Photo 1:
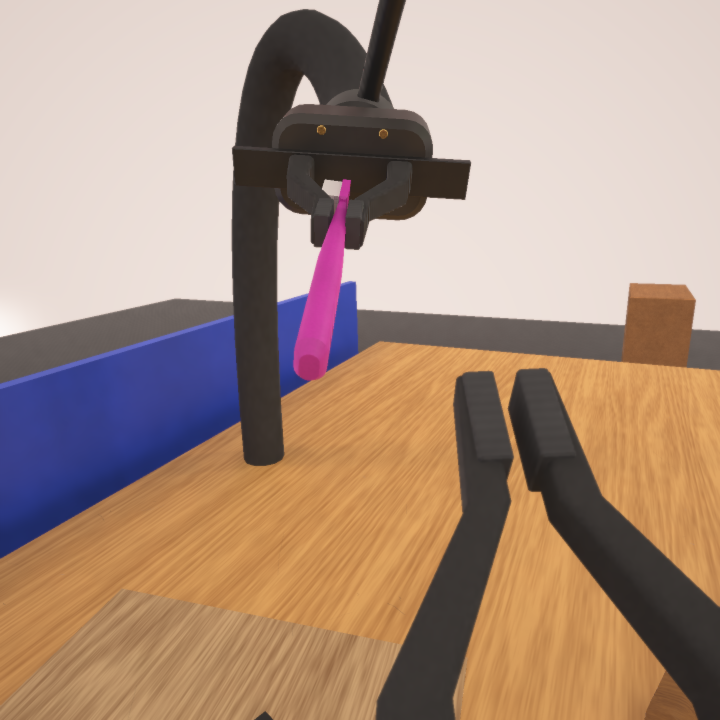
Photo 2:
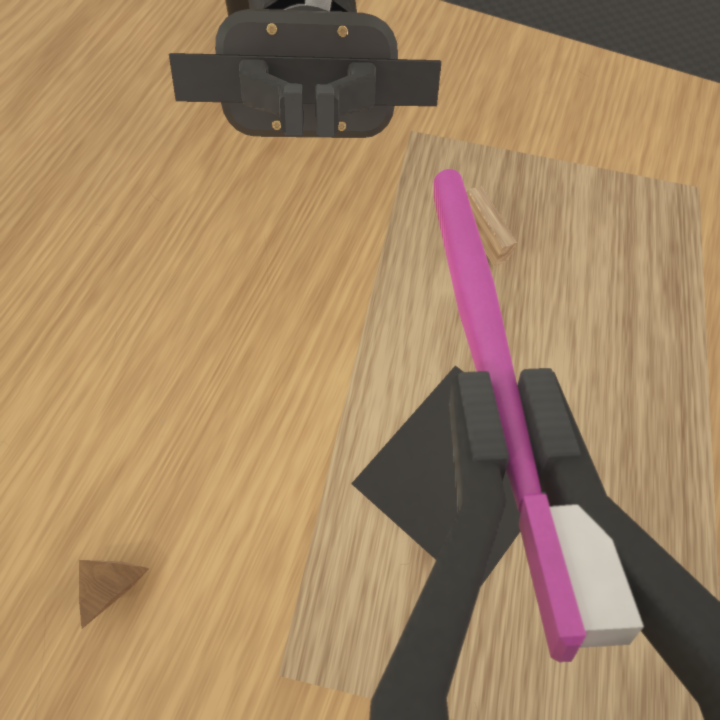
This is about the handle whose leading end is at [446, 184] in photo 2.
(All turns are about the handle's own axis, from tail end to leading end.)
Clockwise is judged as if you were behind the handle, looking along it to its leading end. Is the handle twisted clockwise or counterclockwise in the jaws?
counterclockwise
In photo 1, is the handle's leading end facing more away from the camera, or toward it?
toward
